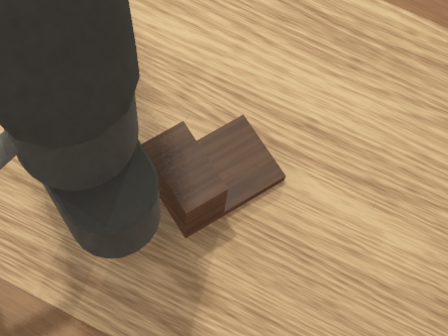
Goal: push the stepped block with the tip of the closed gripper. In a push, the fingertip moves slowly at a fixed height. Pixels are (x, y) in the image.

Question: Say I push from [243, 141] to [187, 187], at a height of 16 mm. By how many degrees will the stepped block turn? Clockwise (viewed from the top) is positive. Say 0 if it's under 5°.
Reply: 0
